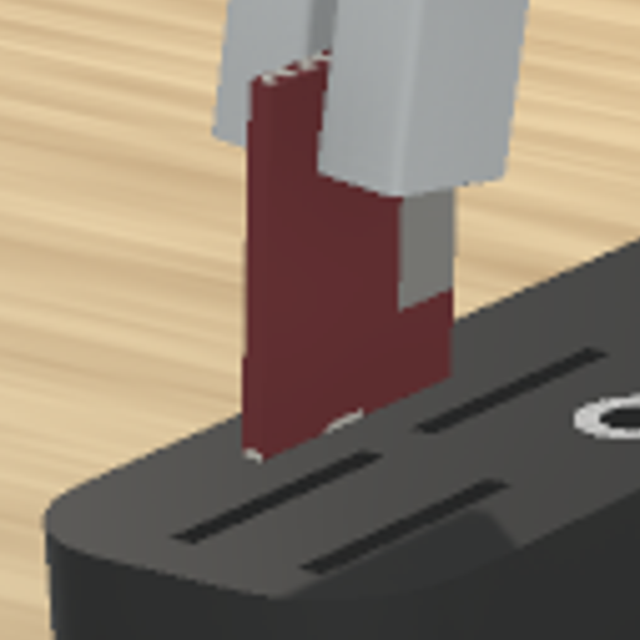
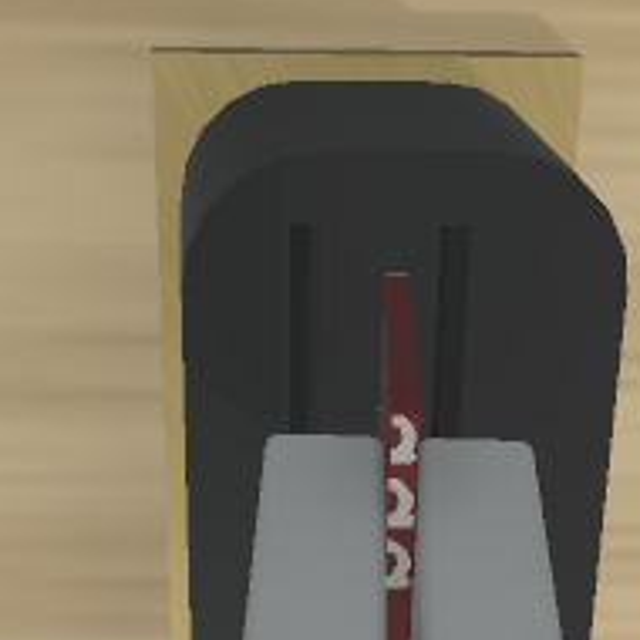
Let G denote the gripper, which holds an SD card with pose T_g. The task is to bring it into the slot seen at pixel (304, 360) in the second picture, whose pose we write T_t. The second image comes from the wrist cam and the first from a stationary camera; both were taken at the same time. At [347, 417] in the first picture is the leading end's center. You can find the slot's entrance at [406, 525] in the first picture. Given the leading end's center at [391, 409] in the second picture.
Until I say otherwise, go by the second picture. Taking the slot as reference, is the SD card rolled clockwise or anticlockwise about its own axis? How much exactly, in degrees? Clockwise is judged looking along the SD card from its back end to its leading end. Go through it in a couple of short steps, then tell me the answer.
Across its leading end, its midline runs from [379, 408] to [403, 409]
Matched to the slot, that would run from [379, 408] to [403, 409]
So it's rolled about 0°
So: 0°

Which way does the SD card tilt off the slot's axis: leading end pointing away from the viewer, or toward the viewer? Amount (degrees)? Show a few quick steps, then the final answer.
Leading end at [391, 409]
30 mm back along its center line: [397, 564]
If it were straight, that would be at [442, 564]
The difference has a component of 11.1 px toward the viewer
At about 12.7 px/mm, that's 11.1 / 12.7 = 0.9 mm
Its back end leans asin(0.9 / 30) = 2° that way, so its leading end points away from the viewer
So: Away, 2°

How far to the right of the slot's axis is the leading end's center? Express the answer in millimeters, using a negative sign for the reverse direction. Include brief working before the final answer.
Leading end at [391, 409], slot at [304, 360]
Gap along the axis ≈ 7.4 mm
Pushed straight in, it lands at [382, 379]
Its miss has a component of 70.4 px to the right
Scale that way ≈ 11.08 px/mm
Offset = 70.4 / 11.08 = 6.4 mm
So: 6.4

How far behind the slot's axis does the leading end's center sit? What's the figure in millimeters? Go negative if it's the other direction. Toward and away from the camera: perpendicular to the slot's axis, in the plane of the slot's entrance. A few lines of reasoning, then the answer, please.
The second picture: leading end at [391, 409], slot at [304, 360]
The first picture: leading end at [347, 417], slot at [406, 525]
Let g be the gap along the axis, d the offset away from the second picture's camera, and s the offset to the right in the second picture
s ≈ 6.4 mm
In the second picture it looks 5.6 mm out along the axis: 0.34 g + 0.94 d - 0.06 s = 5.6
In the first picture it looks 9.0 mm out along the axis: 0.94 g + 0.31 d + 0.14 s = 9.0
Solving: g = 7.4 mm, d = 3.7 mm
So: 3.7

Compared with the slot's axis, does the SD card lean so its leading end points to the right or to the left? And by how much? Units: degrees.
Right, 6°

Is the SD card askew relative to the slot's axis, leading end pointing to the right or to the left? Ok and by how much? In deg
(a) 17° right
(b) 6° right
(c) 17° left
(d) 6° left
b
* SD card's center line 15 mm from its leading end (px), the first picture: [352, 244]
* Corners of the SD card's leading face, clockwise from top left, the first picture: [240, 456], [430, 372], [450, 379], [261, 463]
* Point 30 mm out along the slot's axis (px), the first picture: [386, 169]
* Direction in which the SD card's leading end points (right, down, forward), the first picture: [-0.09, 0.89, 0.45]
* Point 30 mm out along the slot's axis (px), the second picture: [332, 498]
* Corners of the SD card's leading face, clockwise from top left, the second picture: [384, 273], [410, 273], [398, 534], [374, 533]
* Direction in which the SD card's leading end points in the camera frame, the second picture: [0.00, -0.45, 0.89]
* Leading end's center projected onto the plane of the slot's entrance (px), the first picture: [352, 503]
